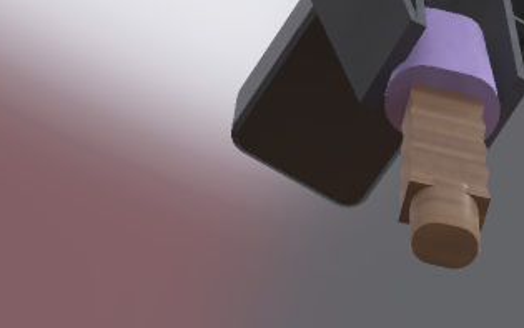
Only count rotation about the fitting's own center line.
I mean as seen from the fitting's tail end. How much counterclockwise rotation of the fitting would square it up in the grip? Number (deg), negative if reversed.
17
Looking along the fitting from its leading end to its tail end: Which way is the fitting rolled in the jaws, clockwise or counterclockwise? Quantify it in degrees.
Counterclockwise, 17°
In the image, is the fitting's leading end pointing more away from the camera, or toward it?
Toward
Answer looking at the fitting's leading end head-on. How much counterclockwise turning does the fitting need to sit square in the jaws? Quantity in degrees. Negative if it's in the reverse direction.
-17
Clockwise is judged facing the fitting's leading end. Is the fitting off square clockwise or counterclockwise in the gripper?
Counterclockwise
